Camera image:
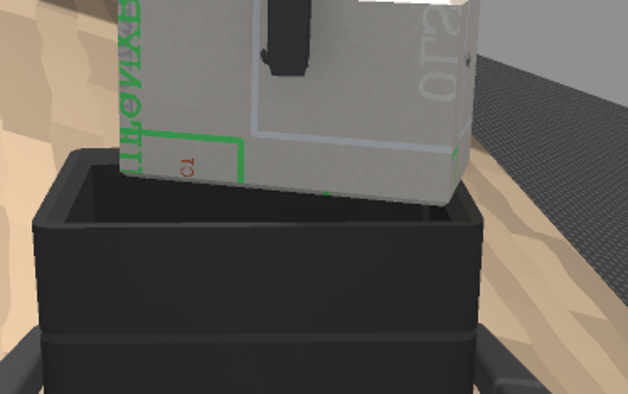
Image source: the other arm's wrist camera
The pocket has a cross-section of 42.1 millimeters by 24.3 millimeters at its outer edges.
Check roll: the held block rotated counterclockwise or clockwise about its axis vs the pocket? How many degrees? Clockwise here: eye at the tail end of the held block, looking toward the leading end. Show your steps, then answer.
Across its leading end, its midline runs from (155, 159) to (453, 186)
Matched to the pocket, that would run from (145, 169) to (452, 175)
So it's rolled about 17° clockwise
=> Clockwise, 17°

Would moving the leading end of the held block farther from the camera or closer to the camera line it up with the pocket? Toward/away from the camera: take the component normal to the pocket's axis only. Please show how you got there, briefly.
Leading end at (299, 172), pocket at (257, 182)
Gap along the axis ≈ 2.5 mm
Pushed straight in, it lands at (299, 193)
Its miss has a component of 11.0 px closer to the camera
Scale that way ≈ 2.71 px/mm
Offset = 11.0 / 2.71 = 4.1 mm
=> Farther

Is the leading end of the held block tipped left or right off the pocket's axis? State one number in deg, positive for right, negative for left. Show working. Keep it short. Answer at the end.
Leading end at (299, 172)
10 mm back along its center line: (301, 83)
If it were straight, that would be at (299, 84)
The difference has a component of 2.0 px right
At about 9.14 px/mm, that's 2.0 / 9.14 = 0.2 mm
Its tail end leans asin(0.2 / 10) = 1° that way, so its leading end points left
=> -1

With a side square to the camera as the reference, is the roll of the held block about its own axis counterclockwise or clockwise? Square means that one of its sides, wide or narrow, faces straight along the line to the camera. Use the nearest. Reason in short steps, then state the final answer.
Across its leading end, its midline runs from (155, 159) to (453, 186)
Square to the camera, that would run from (145, 168) to (453, 176)
So it's rolled about 14° clockwise
=> Clockwise

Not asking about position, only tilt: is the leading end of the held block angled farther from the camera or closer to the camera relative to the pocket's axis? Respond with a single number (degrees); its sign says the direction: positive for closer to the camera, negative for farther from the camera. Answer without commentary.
3

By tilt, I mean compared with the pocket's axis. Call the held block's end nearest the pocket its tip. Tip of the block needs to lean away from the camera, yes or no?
Yes
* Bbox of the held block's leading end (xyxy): [127, 144, 462, 206]
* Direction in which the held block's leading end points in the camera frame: [-0.02, 0.96, 0.26]
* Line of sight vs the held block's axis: 76°
